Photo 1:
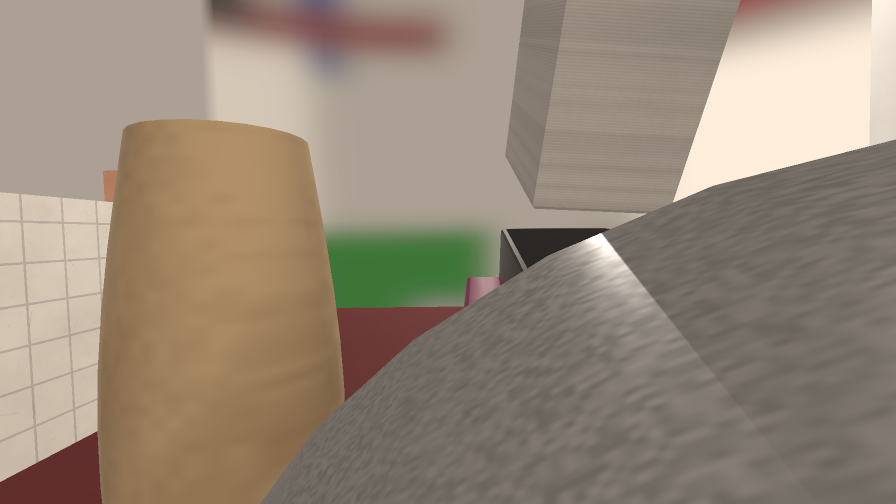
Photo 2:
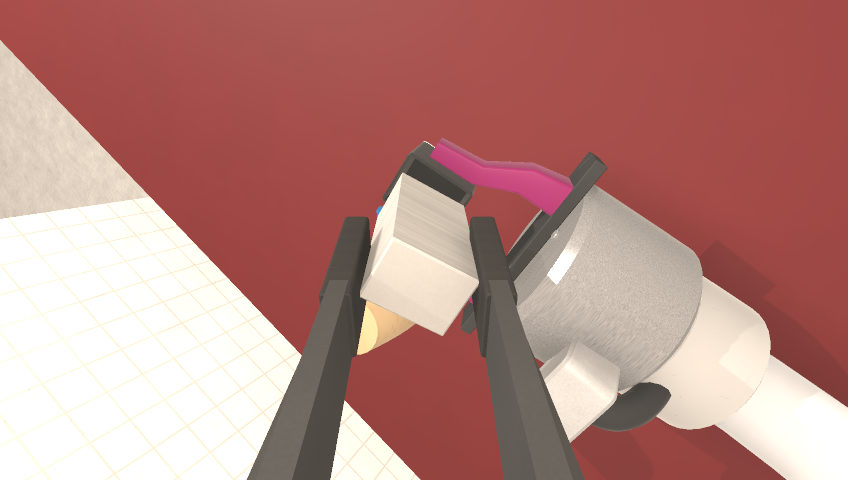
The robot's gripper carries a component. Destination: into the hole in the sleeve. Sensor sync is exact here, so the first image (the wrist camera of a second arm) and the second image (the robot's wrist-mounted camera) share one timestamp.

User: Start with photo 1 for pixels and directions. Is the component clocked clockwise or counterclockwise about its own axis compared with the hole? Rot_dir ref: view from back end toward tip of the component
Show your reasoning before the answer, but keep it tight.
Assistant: Across its tip, its midline runs from (519, 180) to (627, 185)
Matched to the hole, that would run from (519, 179) to (627, 186)
So it's rolled about 2° counterclockwise
=> Counterclockwise

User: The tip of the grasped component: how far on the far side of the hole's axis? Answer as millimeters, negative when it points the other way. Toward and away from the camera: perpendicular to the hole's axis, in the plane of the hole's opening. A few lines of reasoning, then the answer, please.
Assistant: Photo 1: tip at (573, 183), hole at (575, 247)
Photo 2: tip at (420, 210), hole at (426, 197)
Let g be the gap along the axis, d the offset away from photo 1's camera, and s the offset to the right in photo 1
s ≈ -1.4 mm
In photo 1 it looks 12.0 mm out along the axis: 0.96 g + 0.27 d = 12.0
In photo 2 it looks 1.2 mm across the axis (right is positive): -0.96 d + 0.27 s = 1.2
Solving: g = 13.0 mm, d = -1.6 mm
=> -1.6

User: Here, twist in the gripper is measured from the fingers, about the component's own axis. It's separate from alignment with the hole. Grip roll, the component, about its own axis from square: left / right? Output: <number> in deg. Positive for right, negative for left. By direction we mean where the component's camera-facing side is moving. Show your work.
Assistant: Across its tip, its midline runs from (519, 180) to (627, 185)
Square in the fingers, that would run from (532, 190) to (610, 176)
So it's rolled about 30° left
=> -30

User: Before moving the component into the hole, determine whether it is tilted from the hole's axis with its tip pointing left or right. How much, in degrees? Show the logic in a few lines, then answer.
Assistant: Tip at (573, 183)
20 mm back along its center line: (598, 66)
If it were straight, that would be at (584, 66)
The difference has a component of 14.0 px right
At about 6.26 px/mm, that's 14.0 / 6.26 = 2.2 mm
Its back end leans asin(2.2 / 20) = 6° that way, so its tip points left
=> Left, 6°

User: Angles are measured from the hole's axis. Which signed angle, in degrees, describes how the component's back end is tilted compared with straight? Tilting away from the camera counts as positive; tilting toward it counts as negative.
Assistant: -10°

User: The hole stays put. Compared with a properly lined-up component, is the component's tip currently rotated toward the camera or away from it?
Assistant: The tip is rotated 10° away from the camera.
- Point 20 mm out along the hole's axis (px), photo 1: (585, 143)
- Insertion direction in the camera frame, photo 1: [0.00, 0.95, 0.30]
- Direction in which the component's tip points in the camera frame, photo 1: [-0.06, 0.88, 0.47]
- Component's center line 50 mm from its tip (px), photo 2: (419, 266)
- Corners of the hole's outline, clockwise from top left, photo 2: (410, 155), (470, 194), (441, 236), (384, 199)
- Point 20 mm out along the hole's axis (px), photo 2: (417, 210)
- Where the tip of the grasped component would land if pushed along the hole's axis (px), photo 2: (426, 201)
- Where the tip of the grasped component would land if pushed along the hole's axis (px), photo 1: (567, 249)

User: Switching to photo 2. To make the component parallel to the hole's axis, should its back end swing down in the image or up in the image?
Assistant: Up

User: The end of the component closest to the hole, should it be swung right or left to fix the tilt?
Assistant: It should be swung right.

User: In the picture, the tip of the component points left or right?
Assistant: left
